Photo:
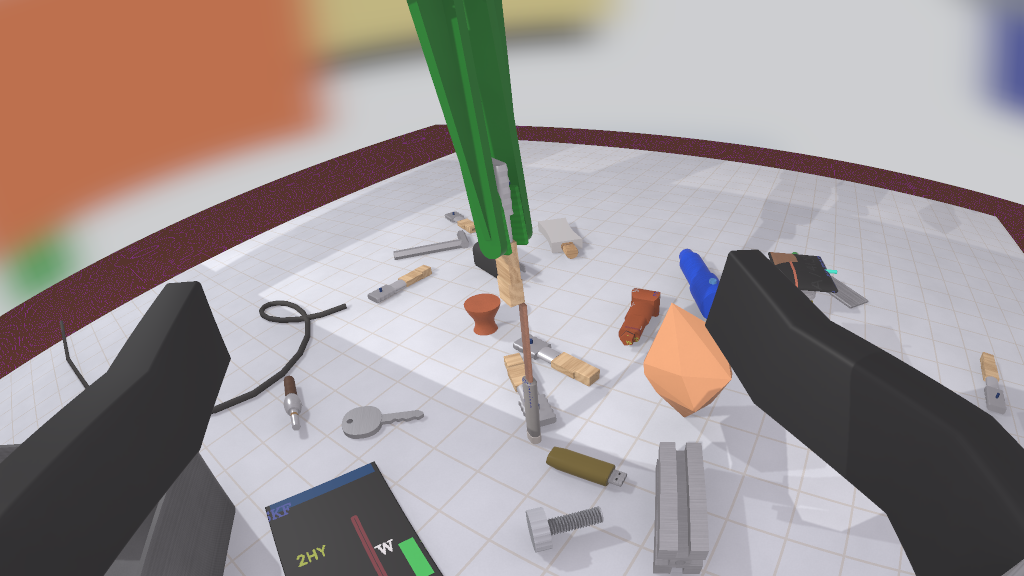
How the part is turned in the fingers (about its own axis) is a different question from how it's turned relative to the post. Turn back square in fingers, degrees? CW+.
-28°
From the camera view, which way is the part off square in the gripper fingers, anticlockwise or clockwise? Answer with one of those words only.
clockwise
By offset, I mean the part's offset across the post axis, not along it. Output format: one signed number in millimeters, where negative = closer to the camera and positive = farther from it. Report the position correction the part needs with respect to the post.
-3.3
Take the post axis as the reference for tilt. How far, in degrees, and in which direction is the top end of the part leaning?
2° to the left
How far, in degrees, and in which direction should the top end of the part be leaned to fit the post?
2° to the right
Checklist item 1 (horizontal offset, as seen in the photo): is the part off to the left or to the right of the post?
Left
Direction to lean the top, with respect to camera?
Away from the camera.
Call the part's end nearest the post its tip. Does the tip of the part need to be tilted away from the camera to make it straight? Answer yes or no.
no
